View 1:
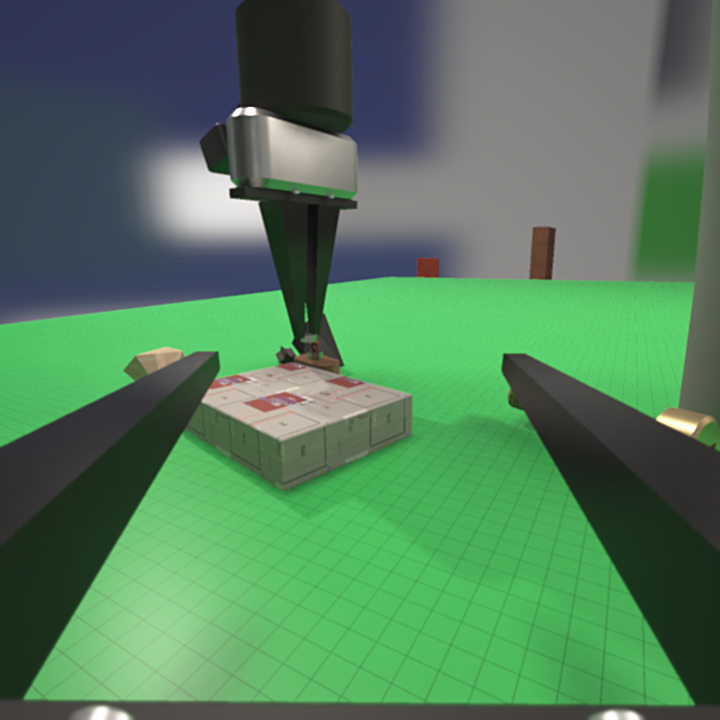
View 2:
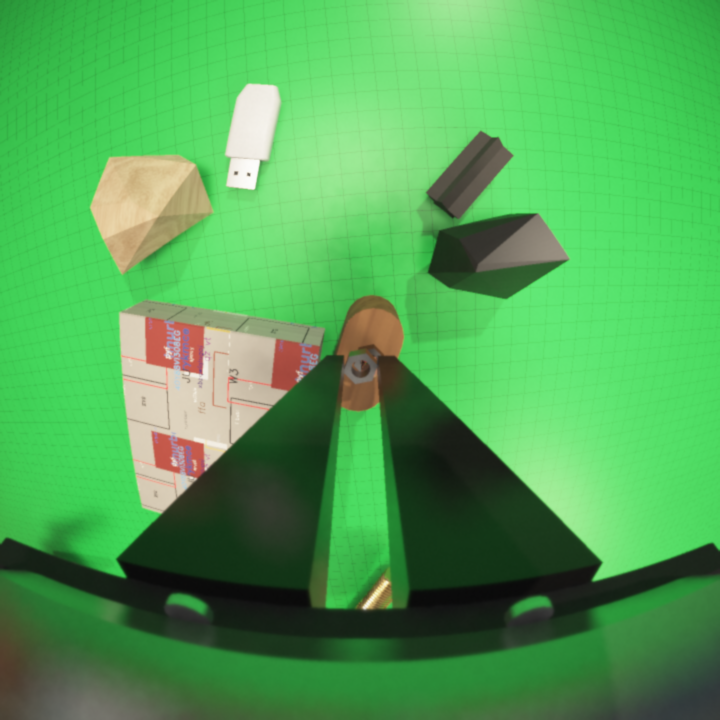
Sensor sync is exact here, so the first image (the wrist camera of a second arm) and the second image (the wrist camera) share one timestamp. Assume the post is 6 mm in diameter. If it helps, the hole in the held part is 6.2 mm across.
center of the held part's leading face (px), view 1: (308, 341)
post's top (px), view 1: (314, 341)
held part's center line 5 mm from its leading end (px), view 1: (308, 334)
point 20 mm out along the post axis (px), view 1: (313, 313)
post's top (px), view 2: (369, 371)
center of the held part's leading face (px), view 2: (360, 363)
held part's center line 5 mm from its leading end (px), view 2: (360, 368)
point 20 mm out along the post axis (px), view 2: (371, 398)
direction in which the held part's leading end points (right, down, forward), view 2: [0.00, -0.37, 0.93]
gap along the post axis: 0.2 mm
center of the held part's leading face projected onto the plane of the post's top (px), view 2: (360, 362)
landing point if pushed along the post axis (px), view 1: (308, 341)

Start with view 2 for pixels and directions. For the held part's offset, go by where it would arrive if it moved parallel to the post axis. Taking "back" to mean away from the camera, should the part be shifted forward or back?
back

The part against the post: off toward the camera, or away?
toward the camera
